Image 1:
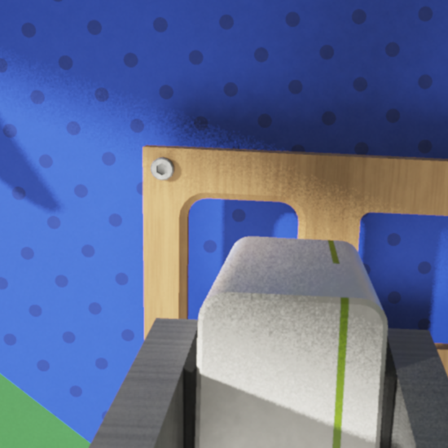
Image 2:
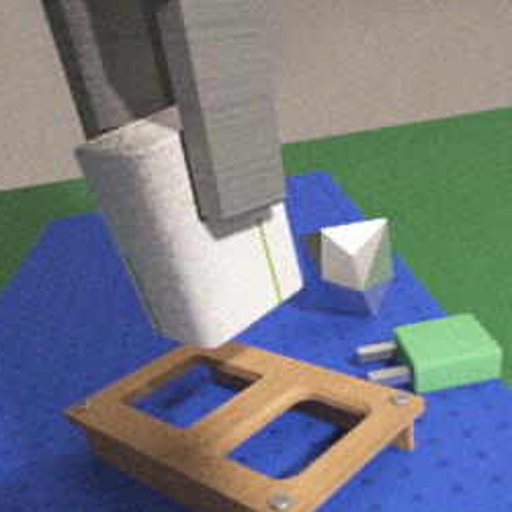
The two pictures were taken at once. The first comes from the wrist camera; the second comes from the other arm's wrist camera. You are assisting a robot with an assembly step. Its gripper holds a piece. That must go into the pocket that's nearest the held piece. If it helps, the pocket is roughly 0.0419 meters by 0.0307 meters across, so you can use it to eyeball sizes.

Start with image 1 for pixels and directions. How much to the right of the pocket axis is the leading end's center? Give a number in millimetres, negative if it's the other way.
+14.6
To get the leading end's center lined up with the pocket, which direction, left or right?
left
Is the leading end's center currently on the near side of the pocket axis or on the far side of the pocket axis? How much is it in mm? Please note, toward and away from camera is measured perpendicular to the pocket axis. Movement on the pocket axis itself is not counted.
3.6 mm to the near side
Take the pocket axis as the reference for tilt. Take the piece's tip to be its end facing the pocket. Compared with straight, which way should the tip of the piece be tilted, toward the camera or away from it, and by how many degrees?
Toward the camera, 5°
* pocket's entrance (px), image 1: (240, 275)
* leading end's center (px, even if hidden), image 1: (292, 324)
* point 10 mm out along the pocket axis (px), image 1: (237, 287)
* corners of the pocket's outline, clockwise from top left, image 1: (186, 198), (299, 204), (292, 347), (185, 342)
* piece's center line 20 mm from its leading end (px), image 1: (290, 357)
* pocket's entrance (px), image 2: (294, 427)
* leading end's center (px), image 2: (229, 308)
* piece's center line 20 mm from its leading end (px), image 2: (206, 240)
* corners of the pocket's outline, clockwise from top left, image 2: (214, 448), (302, 384), (372, 407), (285, 480)
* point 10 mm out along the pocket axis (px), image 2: (288, 400)
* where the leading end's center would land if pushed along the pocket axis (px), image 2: (258, 417)
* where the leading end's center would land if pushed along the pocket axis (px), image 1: (294, 271)
